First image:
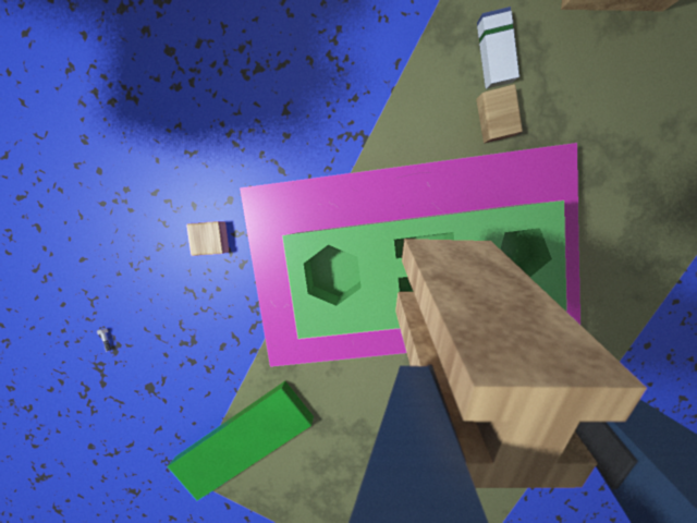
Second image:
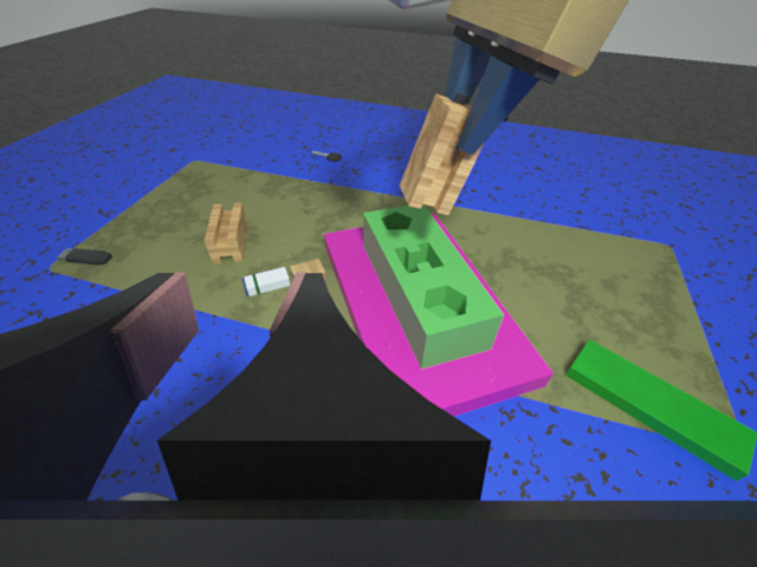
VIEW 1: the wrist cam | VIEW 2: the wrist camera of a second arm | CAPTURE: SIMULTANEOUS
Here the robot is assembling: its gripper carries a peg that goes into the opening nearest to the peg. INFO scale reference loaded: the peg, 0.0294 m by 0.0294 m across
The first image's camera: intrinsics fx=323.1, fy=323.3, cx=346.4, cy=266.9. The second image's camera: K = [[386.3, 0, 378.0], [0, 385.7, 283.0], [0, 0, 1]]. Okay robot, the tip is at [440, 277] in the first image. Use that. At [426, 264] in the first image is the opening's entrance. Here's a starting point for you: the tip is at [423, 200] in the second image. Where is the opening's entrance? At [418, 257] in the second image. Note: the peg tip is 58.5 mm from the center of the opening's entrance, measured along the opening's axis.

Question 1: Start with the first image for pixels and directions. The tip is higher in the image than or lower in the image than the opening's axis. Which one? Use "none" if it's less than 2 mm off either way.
higher

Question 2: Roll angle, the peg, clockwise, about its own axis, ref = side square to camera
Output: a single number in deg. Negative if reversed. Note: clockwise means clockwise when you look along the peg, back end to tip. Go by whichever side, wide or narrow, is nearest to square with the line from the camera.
34

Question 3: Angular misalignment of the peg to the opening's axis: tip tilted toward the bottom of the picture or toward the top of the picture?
up

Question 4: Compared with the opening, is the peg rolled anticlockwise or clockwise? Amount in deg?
clockwise, 9°

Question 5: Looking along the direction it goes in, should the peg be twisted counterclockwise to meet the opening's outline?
Yes.

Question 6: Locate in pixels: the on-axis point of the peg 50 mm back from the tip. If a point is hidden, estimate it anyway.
[503, 388]

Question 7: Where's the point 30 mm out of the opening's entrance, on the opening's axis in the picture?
[439, 274]

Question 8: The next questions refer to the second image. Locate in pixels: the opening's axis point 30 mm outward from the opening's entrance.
[422, 227]

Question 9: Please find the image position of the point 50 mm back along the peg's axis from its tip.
[454, 129]

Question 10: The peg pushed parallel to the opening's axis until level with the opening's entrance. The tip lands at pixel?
[416, 263]

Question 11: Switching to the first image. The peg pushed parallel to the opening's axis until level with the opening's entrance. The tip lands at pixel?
[414, 257]

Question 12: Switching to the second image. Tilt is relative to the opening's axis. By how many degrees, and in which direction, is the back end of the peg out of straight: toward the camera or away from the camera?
10°, away from the camera

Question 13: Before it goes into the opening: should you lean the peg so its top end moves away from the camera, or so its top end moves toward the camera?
toward

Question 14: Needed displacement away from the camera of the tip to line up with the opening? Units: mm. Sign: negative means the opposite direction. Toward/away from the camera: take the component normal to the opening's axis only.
7.4

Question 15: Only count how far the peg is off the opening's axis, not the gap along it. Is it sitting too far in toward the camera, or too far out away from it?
Too far in toward the camera
